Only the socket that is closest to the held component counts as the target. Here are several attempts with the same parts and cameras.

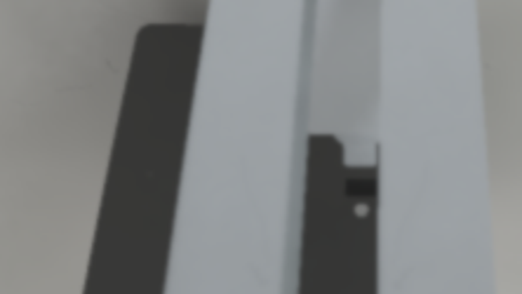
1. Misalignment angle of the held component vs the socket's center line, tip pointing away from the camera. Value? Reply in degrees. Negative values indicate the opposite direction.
0
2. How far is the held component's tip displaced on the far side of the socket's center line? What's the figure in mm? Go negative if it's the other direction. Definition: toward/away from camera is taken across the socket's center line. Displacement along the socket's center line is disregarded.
0
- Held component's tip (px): (360,159)
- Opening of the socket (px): (362,187)

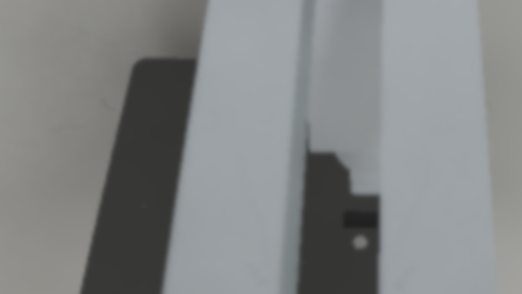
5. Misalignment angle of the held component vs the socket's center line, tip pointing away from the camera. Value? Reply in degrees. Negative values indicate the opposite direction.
-2
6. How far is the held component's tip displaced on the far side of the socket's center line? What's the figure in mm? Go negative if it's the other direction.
0
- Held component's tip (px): (368,187)
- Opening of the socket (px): (360,219)

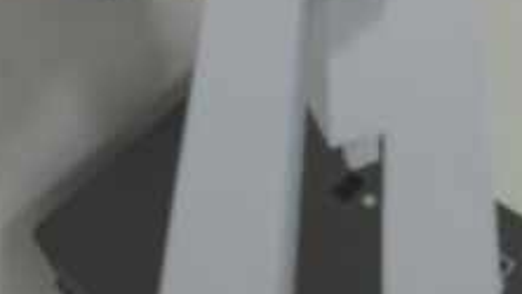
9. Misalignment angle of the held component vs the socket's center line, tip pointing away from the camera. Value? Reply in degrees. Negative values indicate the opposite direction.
-1
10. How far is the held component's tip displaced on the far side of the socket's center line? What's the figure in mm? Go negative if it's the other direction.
-2
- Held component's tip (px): (361,159)
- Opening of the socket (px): (348,186)

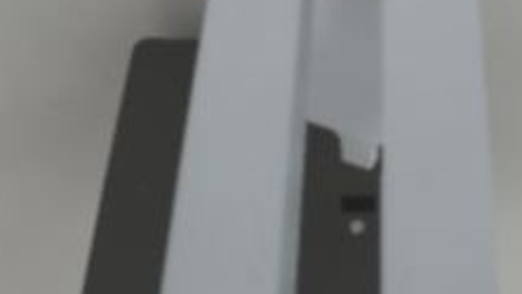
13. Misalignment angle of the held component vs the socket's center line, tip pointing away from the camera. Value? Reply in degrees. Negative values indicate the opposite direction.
0
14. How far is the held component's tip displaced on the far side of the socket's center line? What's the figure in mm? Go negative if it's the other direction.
2
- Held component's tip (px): (360,159)
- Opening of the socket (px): (357,203)

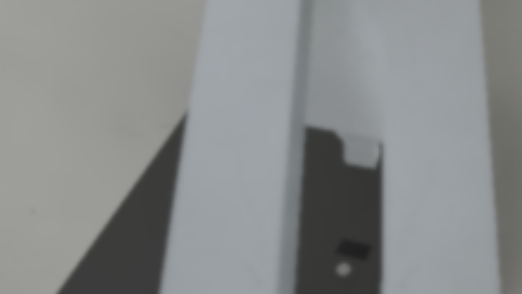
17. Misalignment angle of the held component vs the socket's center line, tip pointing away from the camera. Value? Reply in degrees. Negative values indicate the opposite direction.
10
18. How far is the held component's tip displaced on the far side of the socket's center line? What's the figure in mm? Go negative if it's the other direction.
4
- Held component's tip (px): (362,159)
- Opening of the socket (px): (353,249)
